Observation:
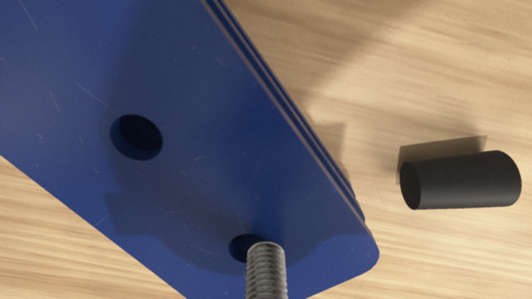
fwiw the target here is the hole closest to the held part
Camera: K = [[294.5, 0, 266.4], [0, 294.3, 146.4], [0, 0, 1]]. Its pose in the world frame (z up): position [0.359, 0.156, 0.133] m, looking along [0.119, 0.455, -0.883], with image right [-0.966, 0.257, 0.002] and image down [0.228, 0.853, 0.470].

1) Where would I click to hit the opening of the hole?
(249, 249)

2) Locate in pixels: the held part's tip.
(266, 253)

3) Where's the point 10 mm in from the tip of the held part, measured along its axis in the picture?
(266, 273)

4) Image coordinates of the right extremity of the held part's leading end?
(283, 254)

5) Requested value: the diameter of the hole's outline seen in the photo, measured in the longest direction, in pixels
42 px

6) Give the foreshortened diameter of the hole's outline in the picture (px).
30 px

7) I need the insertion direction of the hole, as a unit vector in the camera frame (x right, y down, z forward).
[0.00, -0.47, 0.88]

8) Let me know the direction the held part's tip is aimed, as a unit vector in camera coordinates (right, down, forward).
[-0.01, -0.46, 0.89]

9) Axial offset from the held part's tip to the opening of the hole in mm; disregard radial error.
0.2 mm

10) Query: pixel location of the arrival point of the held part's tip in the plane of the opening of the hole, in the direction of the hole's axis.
(266, 253)

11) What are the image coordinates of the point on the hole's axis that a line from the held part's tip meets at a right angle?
(249, 249)

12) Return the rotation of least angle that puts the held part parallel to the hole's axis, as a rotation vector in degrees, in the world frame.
[0, 0, 0]

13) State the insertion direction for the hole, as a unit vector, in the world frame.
[0.00, 0.00, -1.00]

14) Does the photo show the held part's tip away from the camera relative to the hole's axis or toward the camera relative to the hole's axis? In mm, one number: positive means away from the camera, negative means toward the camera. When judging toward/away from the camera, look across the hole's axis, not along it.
2.2

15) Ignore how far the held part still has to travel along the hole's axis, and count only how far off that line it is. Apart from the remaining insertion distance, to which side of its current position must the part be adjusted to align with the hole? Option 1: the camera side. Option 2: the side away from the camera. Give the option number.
1

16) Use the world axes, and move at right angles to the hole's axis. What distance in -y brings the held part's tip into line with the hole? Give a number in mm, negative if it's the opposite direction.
4.2

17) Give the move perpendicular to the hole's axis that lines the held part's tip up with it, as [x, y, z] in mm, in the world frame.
[6.2, -4.2, 0.0]

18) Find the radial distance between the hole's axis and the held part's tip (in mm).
7.5 mm

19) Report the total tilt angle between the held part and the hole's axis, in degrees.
0°
